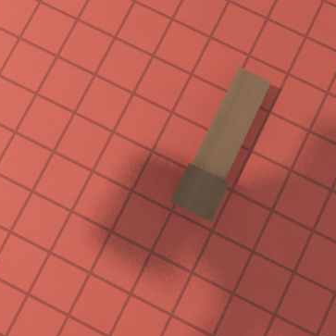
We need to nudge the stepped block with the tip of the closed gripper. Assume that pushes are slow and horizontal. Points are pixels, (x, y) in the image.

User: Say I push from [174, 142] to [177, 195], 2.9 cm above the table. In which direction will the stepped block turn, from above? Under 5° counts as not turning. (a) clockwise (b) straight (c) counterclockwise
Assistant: c
